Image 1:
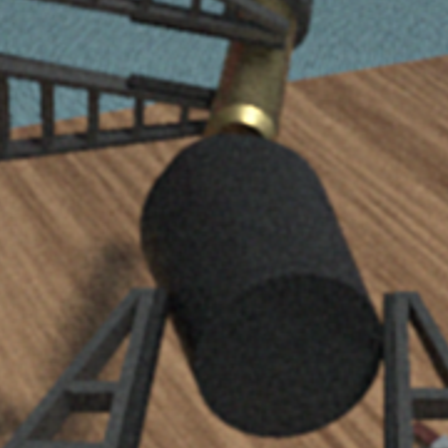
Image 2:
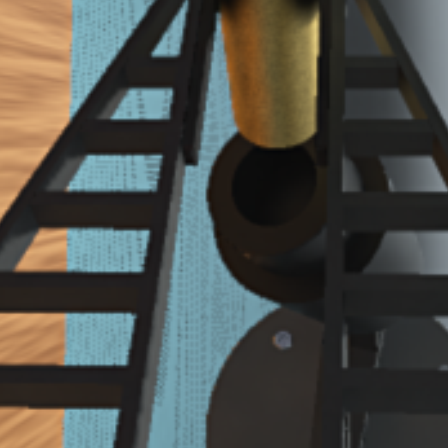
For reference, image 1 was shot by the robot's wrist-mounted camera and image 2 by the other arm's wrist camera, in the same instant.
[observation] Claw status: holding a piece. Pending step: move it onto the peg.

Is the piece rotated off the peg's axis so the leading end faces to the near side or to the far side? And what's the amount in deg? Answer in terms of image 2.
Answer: Near side, 13°
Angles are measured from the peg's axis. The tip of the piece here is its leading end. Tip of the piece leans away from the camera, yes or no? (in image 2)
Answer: No
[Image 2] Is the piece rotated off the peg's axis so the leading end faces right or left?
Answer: Left
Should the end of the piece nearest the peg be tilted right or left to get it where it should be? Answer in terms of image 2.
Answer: right
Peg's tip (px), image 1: (240, 143)
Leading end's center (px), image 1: (223, 196)
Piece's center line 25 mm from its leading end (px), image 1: (249, 258)
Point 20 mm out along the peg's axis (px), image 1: (226, 207)
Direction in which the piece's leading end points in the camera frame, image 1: [-0.25, -0.48, 0.84]
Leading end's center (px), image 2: (273, 181)
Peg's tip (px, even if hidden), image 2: (279, 118)
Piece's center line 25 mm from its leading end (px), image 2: (319, 226)
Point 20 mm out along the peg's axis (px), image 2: (285, 194)
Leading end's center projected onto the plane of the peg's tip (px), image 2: (268, 124)
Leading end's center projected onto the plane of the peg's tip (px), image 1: (234, 149)
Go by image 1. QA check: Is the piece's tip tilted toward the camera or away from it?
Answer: The tip is tilted 17° away from the camera.
